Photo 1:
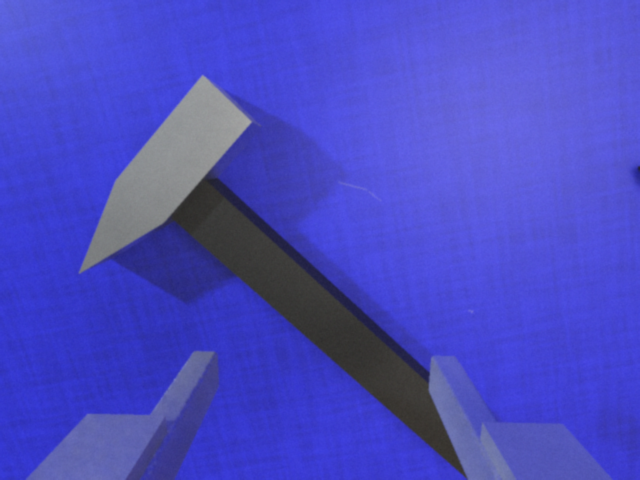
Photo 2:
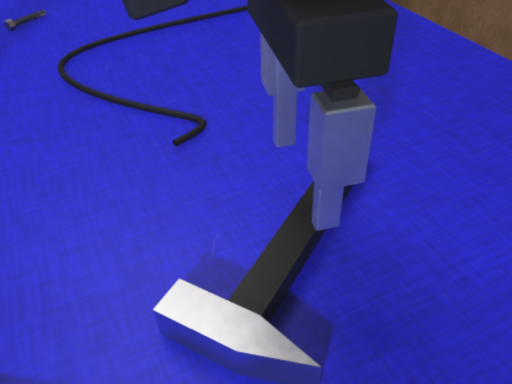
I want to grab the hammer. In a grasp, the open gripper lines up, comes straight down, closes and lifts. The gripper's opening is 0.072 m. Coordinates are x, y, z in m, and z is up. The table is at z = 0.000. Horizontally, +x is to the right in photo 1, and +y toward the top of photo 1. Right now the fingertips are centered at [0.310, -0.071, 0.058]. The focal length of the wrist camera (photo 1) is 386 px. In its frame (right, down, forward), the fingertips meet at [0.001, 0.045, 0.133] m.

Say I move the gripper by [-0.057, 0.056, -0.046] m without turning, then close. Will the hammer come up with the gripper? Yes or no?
Yes

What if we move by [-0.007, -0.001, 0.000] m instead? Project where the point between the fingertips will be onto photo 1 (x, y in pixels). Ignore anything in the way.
[302, 372]

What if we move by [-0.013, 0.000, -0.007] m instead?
[287, 360]

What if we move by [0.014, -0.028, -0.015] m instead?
[359, 414]

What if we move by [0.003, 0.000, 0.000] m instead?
[332, 370]

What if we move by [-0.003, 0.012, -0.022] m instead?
[315, 312]

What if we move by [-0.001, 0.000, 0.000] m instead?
[319, 370]

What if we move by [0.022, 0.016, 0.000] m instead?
[388, 326]
